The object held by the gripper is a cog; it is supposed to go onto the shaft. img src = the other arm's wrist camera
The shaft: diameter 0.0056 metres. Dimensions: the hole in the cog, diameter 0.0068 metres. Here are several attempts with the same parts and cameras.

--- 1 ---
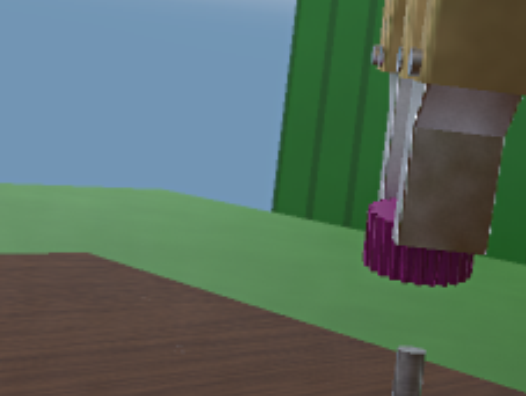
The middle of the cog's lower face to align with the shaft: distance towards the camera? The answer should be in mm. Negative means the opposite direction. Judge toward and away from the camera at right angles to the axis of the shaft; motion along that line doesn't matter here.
-0.7

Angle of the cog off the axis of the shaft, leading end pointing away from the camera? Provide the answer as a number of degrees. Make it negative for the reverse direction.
11

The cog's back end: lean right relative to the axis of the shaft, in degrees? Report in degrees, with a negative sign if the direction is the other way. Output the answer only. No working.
0
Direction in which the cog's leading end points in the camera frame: [-0.10, 0.98, 0.19]
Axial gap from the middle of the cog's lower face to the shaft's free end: 16.0 mm

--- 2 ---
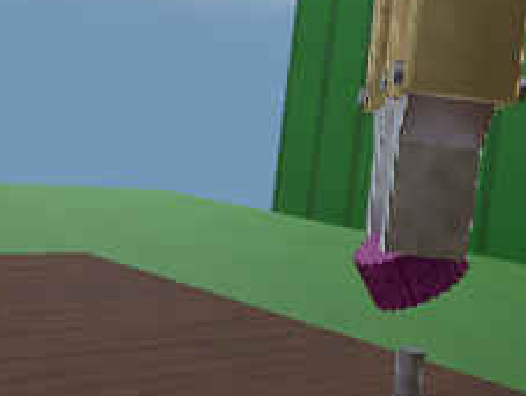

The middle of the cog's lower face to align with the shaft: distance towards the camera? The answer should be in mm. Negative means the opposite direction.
11.0

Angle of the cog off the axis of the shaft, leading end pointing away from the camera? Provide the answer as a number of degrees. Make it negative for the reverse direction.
17

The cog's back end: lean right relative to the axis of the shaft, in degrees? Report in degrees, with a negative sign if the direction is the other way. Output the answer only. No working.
-30
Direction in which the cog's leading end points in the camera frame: [0.43, 0.88, 0.17]
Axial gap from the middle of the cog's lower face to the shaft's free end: 11.3 mm

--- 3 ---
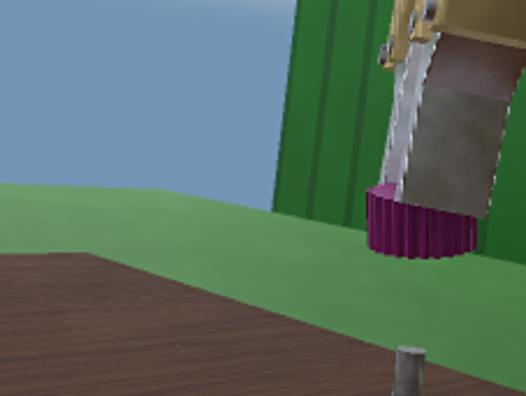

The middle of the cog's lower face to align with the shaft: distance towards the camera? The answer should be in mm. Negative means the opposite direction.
-0.4

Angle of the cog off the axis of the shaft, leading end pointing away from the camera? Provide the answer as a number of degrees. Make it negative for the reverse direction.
9

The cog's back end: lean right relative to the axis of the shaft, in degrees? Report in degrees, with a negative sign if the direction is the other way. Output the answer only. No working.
-7
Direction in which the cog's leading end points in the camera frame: [0.03, 0.99, 0.12]
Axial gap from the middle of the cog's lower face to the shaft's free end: 20.2 mm

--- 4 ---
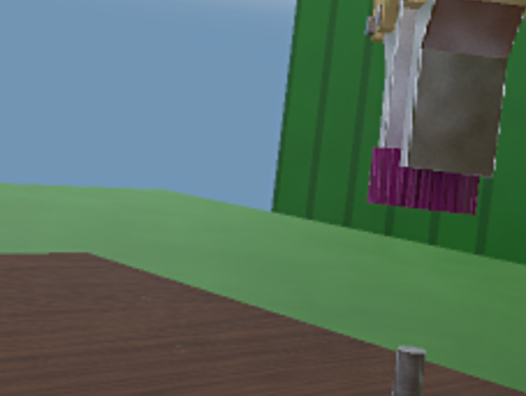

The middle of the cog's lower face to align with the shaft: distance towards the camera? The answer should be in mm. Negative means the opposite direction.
0.5

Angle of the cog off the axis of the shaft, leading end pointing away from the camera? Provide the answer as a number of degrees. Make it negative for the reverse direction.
-3

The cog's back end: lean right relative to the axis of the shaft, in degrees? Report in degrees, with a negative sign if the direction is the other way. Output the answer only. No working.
-1
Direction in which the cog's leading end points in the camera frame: [-0.11, 0.99, -0.07]
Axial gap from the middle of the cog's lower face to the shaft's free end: 27.1 mm

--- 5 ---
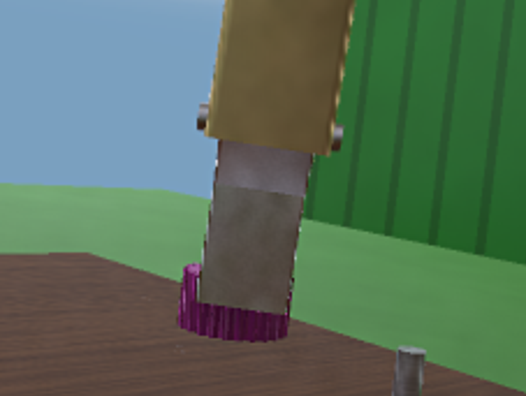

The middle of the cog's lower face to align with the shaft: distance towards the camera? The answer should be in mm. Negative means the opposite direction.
-4.0

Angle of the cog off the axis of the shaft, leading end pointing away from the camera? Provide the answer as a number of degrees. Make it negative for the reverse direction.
0

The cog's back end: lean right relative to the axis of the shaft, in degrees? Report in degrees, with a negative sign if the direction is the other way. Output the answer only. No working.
0
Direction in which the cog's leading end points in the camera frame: [-0.12, 0.99, -0.01]
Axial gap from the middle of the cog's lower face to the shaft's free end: 0.4 mm

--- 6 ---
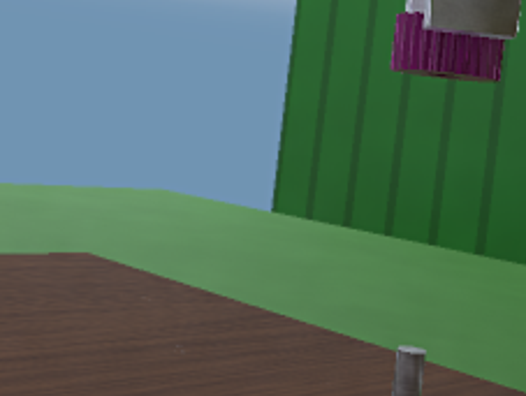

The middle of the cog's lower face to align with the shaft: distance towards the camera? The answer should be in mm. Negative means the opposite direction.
0.0

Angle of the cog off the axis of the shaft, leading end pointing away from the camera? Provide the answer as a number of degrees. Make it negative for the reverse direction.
0

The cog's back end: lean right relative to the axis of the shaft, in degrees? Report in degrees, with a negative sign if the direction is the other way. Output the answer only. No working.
0
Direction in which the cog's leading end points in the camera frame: [-0.12, 0.99, -0.01]
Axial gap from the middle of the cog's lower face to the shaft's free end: 53.2 mm

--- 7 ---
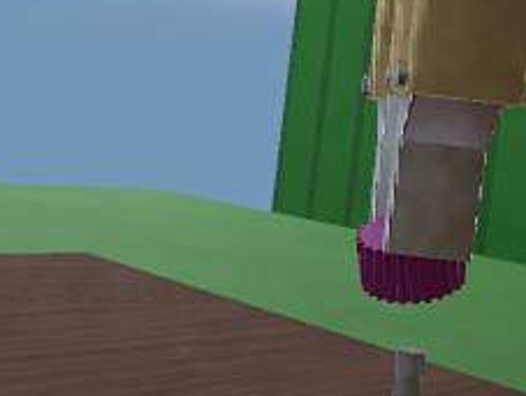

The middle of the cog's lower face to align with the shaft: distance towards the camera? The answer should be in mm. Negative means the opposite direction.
8.0

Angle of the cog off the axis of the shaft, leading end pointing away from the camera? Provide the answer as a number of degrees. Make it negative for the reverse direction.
19

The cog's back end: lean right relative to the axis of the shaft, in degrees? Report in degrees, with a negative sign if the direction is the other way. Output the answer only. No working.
-11
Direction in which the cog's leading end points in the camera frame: [0.11, 0.95, 0.28]
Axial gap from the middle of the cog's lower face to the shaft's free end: 12.2 mm

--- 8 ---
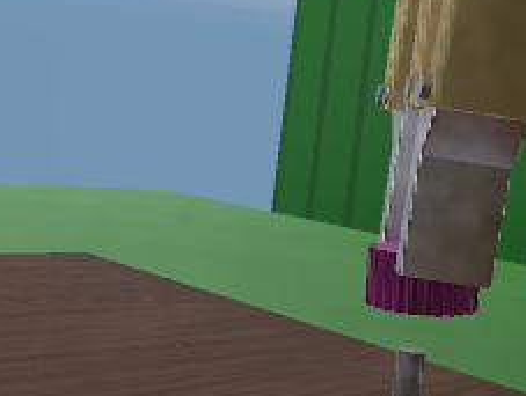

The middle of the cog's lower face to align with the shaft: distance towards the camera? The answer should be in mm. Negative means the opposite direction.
-4.3

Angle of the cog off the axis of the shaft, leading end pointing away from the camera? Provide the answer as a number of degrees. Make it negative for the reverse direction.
1

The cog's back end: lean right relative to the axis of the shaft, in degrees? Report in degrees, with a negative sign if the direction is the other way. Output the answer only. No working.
-4
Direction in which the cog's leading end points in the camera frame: [-0.05, 1.00, 0.00]
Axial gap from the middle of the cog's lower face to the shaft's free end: 9.4 mm
